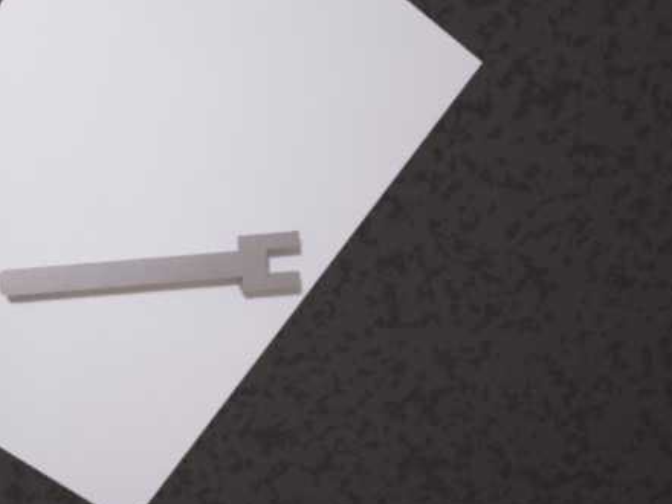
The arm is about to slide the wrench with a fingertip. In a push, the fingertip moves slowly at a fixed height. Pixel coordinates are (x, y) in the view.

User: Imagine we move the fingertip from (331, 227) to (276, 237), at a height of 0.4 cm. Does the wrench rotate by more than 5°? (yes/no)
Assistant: no
